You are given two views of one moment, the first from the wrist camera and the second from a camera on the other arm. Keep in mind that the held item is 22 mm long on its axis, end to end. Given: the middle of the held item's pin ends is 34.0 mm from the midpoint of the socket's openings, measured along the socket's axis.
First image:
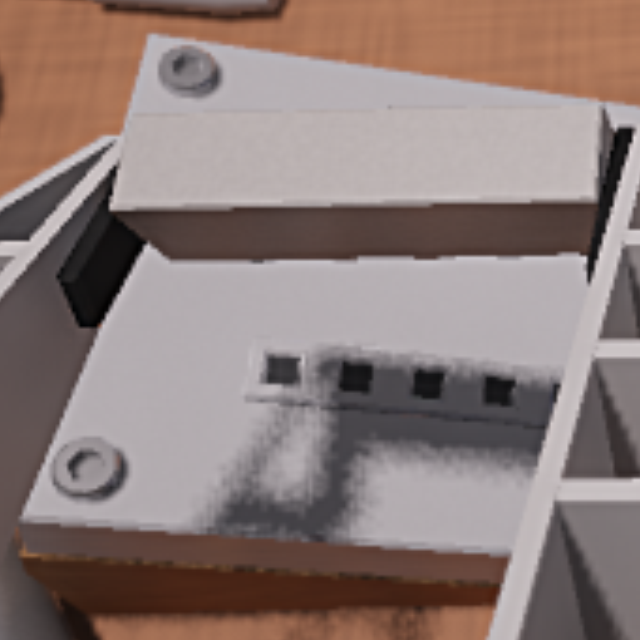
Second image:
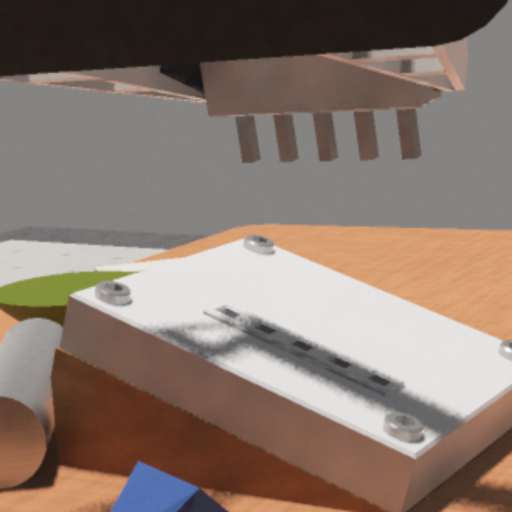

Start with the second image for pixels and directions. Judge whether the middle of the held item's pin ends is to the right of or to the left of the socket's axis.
Left

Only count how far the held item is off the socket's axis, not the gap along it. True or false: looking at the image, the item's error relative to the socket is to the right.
False

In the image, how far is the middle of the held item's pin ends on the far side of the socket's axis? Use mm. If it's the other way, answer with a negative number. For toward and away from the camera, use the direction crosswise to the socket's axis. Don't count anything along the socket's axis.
+1.1

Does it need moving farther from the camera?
No.

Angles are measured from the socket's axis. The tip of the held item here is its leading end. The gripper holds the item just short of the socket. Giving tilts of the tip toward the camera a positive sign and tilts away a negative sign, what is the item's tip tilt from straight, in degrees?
+3°

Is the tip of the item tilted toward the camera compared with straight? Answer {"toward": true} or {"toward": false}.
{"toward": true}

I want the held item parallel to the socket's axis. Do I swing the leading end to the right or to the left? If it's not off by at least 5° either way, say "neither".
Left

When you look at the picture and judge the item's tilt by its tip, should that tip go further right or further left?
The tip should go further left.
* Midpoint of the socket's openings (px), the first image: (429, 382)
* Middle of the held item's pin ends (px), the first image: (428, 247)
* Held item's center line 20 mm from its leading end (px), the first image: (365, 164)
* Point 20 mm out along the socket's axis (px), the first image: (447, 309)
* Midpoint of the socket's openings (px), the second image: (302, 343)
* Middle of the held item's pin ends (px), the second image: (328, 159)
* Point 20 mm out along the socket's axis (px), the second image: (327, 240)
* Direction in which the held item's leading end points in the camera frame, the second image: [0.14, 0.96, 0.26]
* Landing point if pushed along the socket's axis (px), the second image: (286, 337)
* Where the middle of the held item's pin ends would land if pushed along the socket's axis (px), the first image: (400, 382)

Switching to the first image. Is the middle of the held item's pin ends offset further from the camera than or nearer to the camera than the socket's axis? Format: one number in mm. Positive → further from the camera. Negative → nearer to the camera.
-0.6
